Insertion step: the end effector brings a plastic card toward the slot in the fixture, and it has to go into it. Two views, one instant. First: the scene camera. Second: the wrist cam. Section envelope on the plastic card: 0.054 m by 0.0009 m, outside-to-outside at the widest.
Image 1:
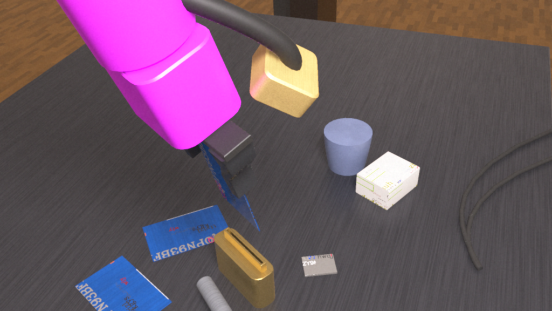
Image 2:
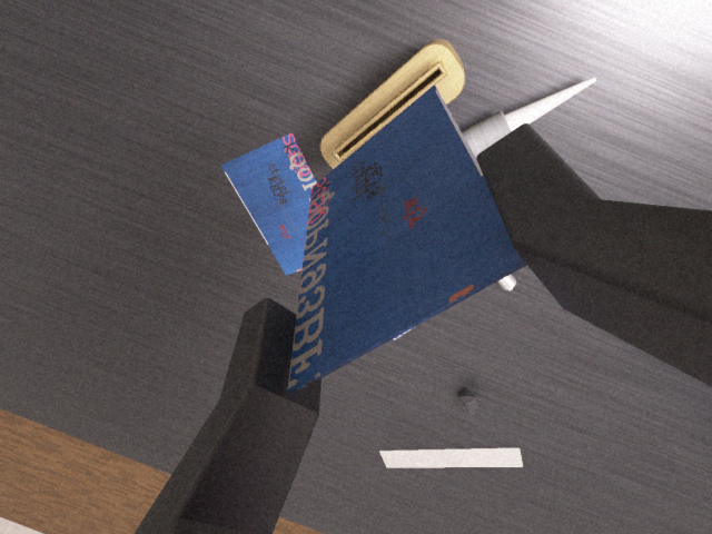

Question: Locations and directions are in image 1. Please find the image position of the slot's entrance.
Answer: [244, 245]

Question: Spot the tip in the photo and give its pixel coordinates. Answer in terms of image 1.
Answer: [240, 213]

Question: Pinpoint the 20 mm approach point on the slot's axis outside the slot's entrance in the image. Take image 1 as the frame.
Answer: [242, 229]

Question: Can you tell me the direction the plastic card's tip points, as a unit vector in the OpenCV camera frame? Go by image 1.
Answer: [0.20, 0.63, 0.75]

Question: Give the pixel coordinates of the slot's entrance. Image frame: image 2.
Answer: [385, 116]

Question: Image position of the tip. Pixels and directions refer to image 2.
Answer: [368, 140]

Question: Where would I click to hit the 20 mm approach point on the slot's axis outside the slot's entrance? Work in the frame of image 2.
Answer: [378, 127]

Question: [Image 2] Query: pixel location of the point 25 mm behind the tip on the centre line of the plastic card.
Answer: [372, 175]

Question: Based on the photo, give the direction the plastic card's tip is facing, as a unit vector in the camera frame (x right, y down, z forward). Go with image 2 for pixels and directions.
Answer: [-0.03, -0.66, 0.75]

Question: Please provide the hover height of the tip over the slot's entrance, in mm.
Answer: 40.3 mm

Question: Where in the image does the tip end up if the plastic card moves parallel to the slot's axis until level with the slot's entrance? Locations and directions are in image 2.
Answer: [385, 116]

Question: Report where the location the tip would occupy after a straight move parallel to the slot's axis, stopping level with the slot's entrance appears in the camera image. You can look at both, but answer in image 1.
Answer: [244, 245]

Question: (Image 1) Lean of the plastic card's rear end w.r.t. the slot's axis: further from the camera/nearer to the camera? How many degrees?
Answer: nearer, 11 degrees

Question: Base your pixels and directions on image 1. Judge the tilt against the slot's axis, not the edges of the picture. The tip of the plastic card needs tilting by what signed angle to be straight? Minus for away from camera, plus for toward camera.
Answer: +11°

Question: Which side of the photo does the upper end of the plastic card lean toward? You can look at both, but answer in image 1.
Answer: The left.

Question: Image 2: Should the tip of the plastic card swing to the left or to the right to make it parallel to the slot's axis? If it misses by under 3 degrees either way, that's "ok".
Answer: right

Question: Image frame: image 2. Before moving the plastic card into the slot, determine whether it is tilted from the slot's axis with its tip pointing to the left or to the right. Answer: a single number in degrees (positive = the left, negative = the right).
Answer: +12
